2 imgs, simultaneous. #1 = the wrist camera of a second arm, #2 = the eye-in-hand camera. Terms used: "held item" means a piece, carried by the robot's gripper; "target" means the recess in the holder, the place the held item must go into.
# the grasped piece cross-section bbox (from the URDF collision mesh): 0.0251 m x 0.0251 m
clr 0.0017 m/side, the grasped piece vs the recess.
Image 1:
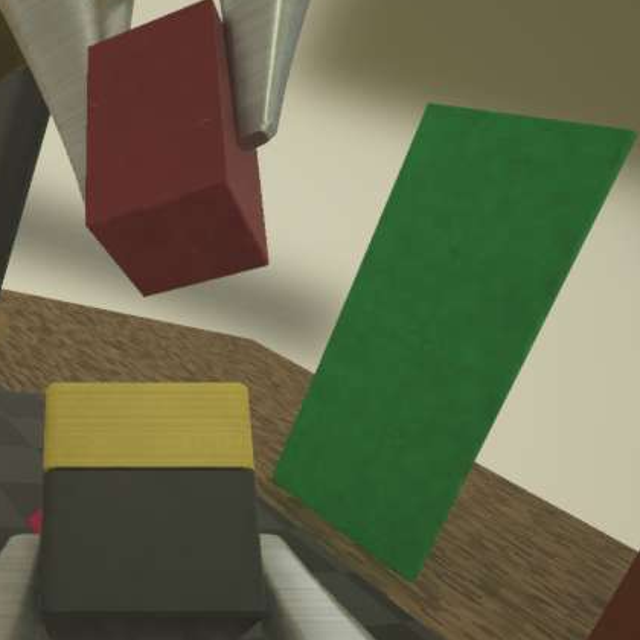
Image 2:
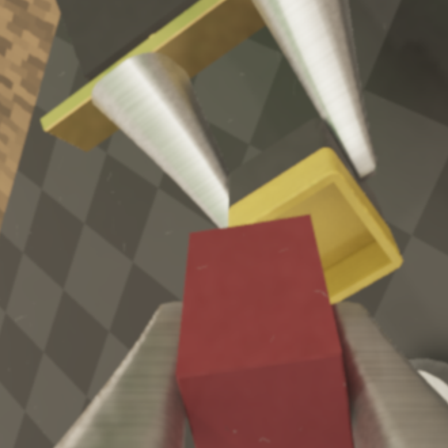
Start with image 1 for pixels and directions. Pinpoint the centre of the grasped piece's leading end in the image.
[180, 247]
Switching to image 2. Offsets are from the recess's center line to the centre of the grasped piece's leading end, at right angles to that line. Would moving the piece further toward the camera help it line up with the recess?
No
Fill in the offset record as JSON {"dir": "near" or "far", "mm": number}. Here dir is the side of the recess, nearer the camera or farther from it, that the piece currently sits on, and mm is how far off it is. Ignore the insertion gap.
{"dir": "near", "mm": 13.1}
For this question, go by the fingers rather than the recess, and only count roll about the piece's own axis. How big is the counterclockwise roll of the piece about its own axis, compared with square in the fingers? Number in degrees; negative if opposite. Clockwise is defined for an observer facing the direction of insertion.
+10.3
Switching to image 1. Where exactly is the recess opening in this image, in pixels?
[143, 421]
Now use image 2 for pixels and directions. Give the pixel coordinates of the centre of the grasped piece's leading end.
[259, 273]
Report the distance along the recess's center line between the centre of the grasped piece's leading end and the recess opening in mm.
25.7 mm
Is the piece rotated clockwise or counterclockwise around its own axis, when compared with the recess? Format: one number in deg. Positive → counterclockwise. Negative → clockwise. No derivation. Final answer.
-25.8
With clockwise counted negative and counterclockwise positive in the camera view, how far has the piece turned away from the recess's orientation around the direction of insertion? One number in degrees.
-25.8°
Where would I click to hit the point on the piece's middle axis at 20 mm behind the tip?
[263, 332]
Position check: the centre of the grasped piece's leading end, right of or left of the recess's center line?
Left
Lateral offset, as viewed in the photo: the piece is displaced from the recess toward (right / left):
Left
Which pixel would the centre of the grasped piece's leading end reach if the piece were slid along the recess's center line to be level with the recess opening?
[254, 214]
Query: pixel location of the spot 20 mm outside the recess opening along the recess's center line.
[326, 298]
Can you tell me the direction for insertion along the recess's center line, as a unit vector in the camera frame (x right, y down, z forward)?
[0.00, -0.43, 0.90]
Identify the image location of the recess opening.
[315, 251]
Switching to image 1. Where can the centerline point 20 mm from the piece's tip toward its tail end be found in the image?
[176, 159]
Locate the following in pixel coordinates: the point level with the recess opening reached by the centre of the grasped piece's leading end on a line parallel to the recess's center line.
[187, 378]
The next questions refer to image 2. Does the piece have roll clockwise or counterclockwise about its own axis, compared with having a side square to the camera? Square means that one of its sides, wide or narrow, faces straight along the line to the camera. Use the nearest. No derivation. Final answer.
Counterclockwise
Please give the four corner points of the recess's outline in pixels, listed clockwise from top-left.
[237, 241], [333, 181], [392, 262], [300, 315]
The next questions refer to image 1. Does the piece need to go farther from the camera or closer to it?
Farther from the camera, by 17.3 mm.
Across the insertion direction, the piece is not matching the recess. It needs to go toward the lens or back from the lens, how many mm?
Back from the lens, 17.3 mm.
